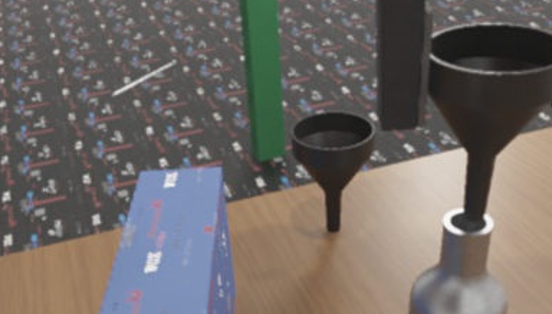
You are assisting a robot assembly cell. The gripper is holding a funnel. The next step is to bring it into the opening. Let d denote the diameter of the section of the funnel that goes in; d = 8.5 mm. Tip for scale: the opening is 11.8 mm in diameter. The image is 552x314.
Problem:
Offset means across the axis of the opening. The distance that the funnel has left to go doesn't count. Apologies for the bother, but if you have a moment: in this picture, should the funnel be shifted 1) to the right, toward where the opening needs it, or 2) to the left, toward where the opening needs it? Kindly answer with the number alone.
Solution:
2
